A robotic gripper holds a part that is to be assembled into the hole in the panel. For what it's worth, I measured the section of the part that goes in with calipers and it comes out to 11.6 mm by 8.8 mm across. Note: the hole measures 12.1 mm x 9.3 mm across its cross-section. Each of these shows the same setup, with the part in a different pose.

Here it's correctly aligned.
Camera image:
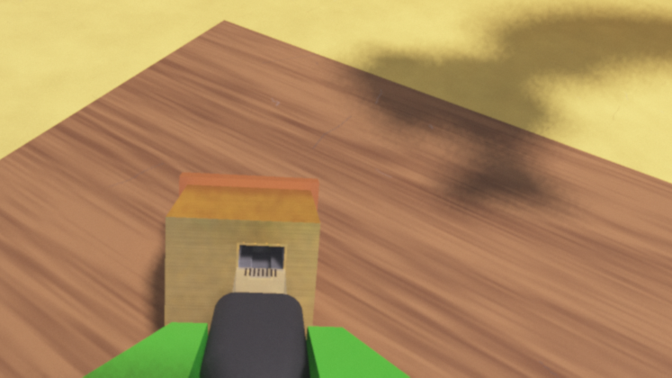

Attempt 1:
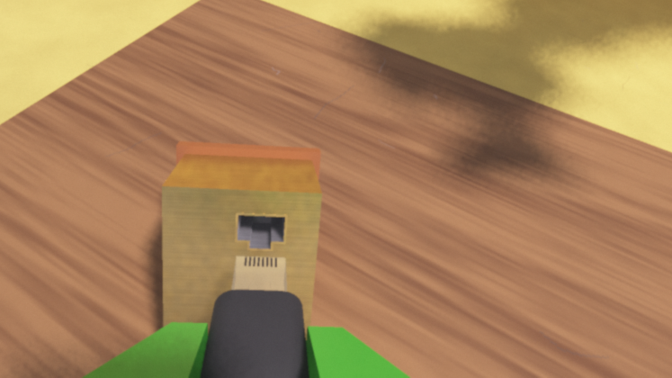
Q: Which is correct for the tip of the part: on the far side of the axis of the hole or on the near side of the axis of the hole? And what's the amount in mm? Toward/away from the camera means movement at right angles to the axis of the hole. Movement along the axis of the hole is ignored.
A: far side, 5 mm
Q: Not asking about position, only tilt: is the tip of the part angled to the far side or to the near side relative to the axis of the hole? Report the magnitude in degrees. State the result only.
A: near side, 4°
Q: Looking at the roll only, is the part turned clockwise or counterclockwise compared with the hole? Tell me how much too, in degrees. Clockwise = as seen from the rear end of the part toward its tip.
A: 0°

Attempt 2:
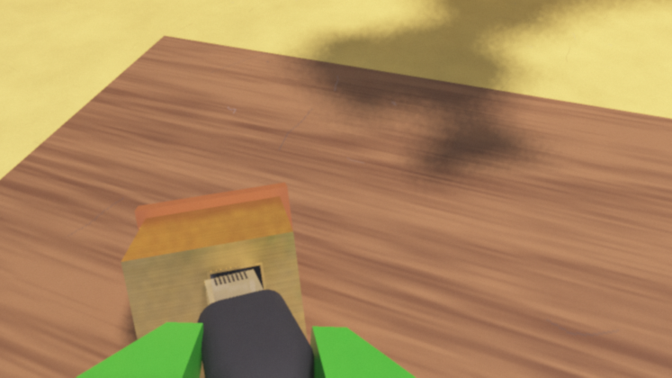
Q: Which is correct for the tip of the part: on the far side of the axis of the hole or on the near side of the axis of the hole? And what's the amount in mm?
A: 0 mm
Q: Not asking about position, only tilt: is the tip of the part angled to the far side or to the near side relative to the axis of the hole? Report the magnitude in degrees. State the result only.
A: far side, 2°
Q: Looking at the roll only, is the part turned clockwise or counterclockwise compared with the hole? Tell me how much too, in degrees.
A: clockwise, 2°

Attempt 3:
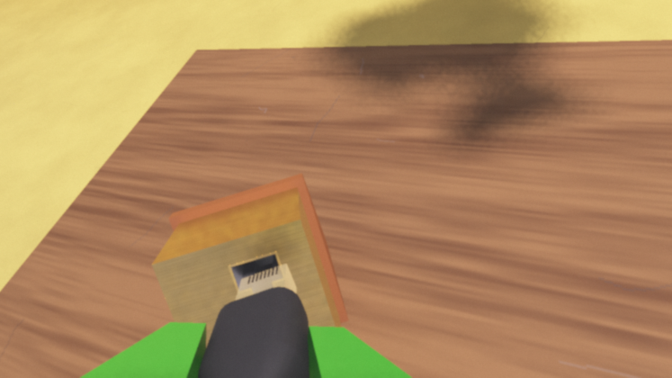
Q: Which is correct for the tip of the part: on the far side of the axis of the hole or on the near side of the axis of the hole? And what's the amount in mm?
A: near side, 2 mm
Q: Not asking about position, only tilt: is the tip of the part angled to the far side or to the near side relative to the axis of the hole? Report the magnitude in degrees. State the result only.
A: far side, 1°
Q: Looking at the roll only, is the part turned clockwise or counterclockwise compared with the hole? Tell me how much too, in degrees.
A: counterclockwise, 4°

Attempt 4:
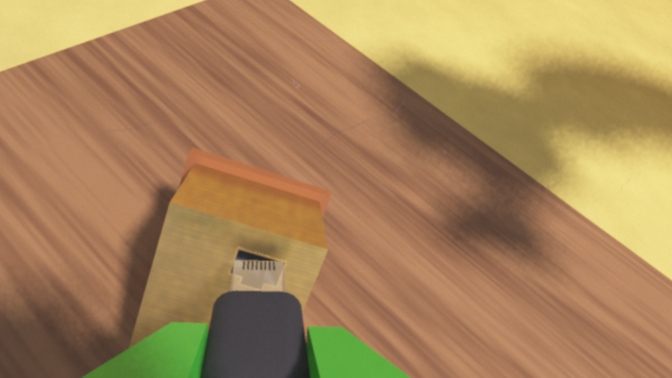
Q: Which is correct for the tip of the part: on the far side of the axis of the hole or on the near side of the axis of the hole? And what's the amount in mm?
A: near side, 2 mm
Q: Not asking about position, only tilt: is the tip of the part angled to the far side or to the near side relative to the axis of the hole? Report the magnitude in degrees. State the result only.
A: far side, 1°
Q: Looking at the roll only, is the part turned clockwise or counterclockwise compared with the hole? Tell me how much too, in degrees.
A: counterclockwise, 15°

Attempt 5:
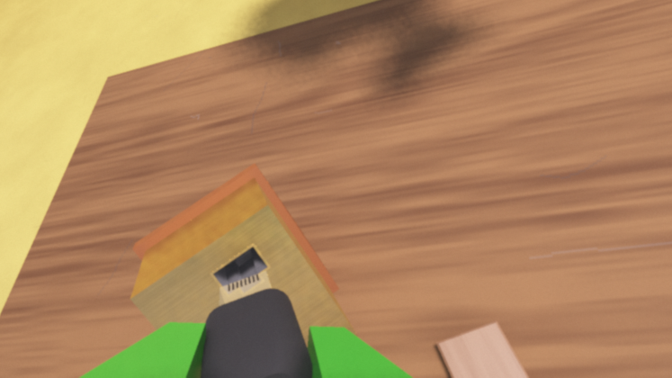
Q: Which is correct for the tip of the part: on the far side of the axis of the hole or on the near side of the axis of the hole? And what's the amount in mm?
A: far side, 2 mm
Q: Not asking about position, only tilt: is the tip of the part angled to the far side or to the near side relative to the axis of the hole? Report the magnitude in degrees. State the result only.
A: far side, 5°
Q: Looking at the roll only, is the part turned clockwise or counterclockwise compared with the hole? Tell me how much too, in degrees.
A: clockwise, 16°

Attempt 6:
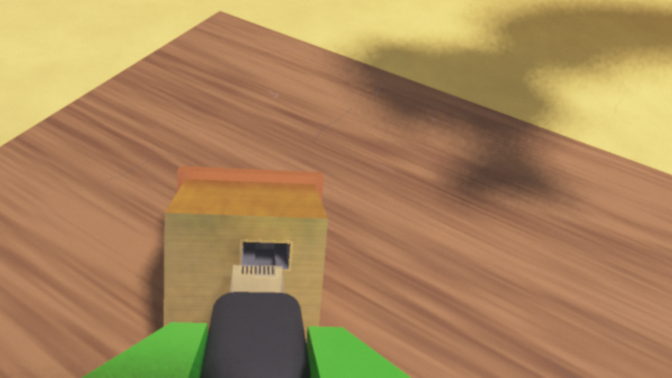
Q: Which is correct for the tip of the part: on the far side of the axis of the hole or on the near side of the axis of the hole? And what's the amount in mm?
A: far side, 2 mm
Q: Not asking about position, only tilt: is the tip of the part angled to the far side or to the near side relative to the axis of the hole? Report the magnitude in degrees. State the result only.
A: near side, 1°
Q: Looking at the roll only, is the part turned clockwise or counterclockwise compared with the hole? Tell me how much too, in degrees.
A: 0°

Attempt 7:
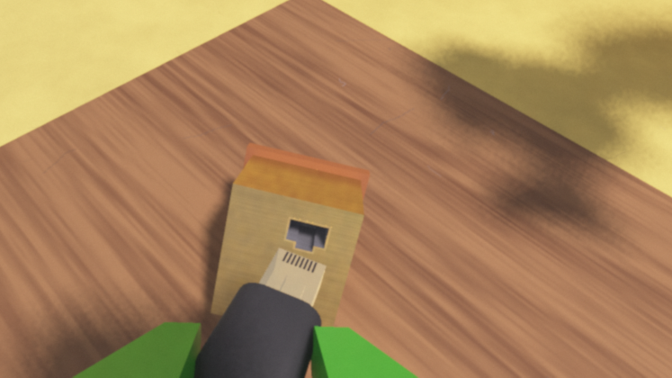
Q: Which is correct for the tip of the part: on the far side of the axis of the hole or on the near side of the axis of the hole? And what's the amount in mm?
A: near side, 7 mm
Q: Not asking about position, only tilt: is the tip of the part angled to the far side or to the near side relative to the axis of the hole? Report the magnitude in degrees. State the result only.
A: near side, 7°
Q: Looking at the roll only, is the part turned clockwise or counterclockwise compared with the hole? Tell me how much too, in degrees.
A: clockwise, 1°
